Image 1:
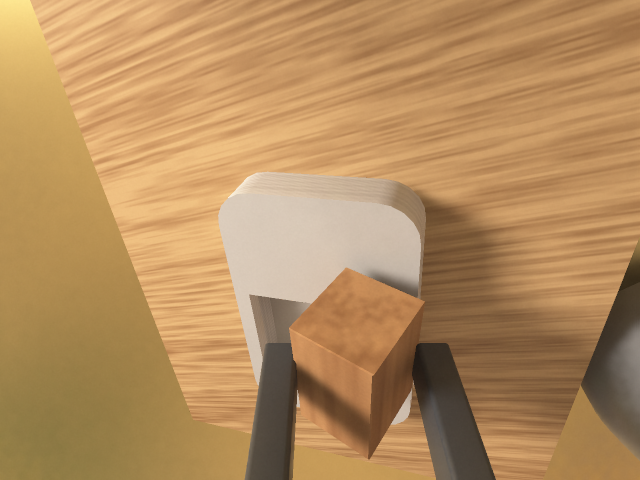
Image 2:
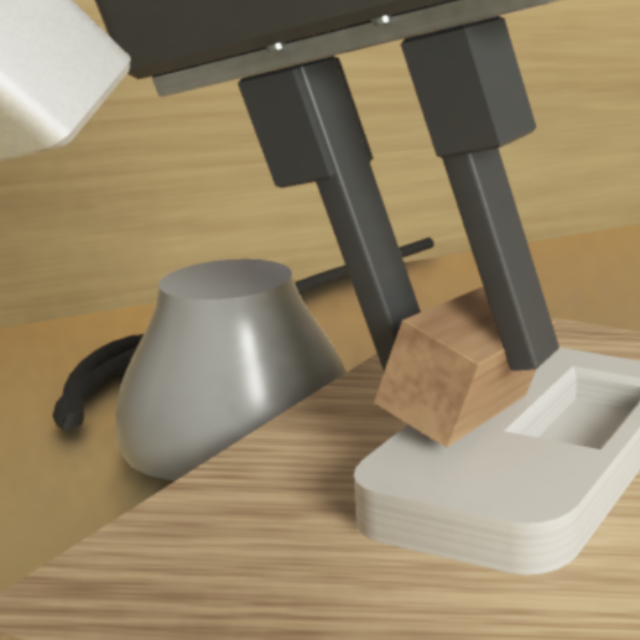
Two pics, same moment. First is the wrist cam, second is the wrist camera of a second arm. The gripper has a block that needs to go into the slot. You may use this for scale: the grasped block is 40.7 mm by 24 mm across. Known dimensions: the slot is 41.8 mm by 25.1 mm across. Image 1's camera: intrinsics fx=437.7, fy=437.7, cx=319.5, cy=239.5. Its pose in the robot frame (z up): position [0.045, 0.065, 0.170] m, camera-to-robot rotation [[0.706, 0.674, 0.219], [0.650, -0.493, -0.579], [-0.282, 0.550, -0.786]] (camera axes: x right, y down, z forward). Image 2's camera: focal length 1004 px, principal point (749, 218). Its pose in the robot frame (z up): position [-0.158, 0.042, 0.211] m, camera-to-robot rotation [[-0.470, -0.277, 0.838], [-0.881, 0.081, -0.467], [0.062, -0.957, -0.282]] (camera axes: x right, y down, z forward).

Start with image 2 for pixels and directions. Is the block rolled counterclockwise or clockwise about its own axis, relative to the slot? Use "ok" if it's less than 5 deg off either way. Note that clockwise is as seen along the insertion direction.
ok
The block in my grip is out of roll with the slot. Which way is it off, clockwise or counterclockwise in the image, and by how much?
Clockwise, by 4°.
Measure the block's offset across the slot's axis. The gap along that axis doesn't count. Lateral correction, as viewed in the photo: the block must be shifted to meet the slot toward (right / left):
Right
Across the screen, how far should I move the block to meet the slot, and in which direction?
37 mm to the right
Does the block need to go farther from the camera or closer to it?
Farther from the camera, by 5 mm.
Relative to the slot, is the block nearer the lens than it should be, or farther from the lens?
Nearer
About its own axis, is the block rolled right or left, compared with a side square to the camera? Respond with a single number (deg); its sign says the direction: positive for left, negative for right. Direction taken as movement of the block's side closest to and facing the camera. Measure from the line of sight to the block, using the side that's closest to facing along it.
24
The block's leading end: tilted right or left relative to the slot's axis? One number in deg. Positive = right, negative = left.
-19
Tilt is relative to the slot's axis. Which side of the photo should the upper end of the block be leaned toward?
The left.
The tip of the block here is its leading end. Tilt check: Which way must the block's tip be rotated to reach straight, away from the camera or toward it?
The tip must be rotated 6° toward the camera.
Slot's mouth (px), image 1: (296, 348)
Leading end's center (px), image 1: (381, 331)
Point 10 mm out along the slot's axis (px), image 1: (287, 370)
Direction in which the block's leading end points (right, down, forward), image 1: [0.58, -0.54, 0.61]
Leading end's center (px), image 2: (454, 399)
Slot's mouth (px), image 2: (585, 404)
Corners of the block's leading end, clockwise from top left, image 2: (373, 403), (460, 357), (525, 396), (446, 448)
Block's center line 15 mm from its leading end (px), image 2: (470, 355)
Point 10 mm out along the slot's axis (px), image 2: (586, 373)
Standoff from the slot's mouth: 6 mm
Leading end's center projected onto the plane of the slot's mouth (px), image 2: (454, 417)
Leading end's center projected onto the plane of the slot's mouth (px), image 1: (384, 318)
